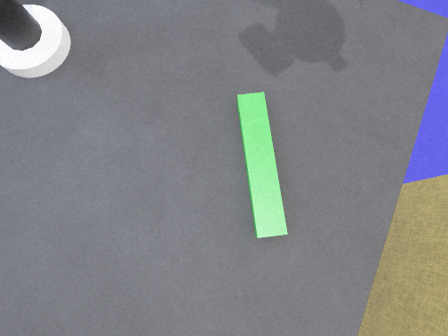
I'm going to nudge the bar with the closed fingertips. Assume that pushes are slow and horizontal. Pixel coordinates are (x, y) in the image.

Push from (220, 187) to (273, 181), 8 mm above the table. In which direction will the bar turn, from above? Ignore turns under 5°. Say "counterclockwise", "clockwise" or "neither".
counterclockwise
